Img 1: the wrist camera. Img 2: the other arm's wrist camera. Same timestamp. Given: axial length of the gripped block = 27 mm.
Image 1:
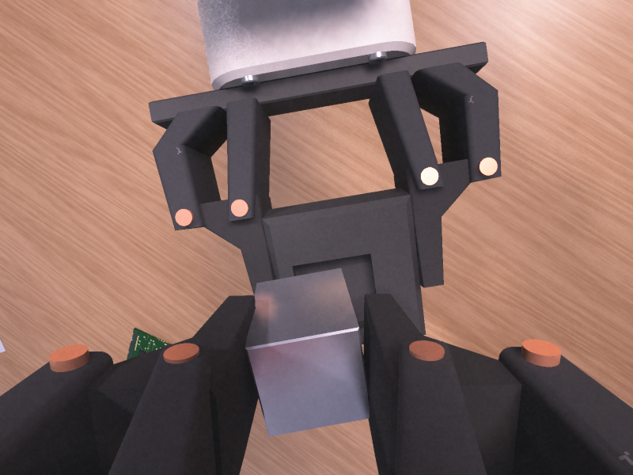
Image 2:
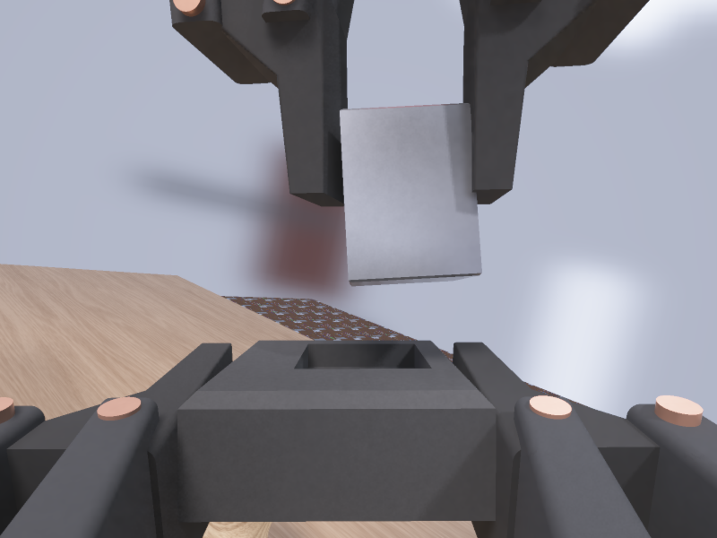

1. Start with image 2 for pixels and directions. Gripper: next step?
Tilt the gripped block's back end 3° right and 5° towards the camera, pivoting on its leading end. Move the gripped block 8.1 mm left and 2.3 mm away from the camera. Then slide it straight in.

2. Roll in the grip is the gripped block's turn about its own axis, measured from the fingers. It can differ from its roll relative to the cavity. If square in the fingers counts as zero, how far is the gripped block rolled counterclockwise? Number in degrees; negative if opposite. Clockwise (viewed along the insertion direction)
9

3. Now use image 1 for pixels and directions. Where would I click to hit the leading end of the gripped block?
(306, 312)

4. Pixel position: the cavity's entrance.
(337, 296)

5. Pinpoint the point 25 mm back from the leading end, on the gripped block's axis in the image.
(311, 379)

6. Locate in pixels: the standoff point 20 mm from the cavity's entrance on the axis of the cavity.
(341, 330)

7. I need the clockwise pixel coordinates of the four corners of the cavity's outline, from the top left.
(292, 266), (370, 253), (380, 325), (305, 336)

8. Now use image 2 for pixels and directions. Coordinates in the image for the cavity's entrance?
(362, 354)

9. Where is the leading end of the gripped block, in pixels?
(407, 281)

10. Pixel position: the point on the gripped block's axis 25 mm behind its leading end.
(399, 139)

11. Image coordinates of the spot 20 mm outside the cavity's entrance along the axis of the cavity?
(361, 242)

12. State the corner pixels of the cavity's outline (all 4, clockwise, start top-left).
(308, 343), (414, 343), (432, 368), (293, 368)

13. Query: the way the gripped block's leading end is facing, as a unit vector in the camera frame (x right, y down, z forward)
[0.05, 1.00, -0.07]

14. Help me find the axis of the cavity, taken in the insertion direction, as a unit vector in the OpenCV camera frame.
[0.00, 1.00, 0.02]

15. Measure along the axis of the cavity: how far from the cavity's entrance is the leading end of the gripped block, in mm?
13.2 mm

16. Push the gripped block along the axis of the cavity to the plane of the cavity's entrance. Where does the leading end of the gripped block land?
(407, 357)

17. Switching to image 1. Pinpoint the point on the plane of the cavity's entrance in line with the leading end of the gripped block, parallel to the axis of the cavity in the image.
(307, 291)

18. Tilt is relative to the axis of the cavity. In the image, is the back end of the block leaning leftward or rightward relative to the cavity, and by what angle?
Rightward, 4°
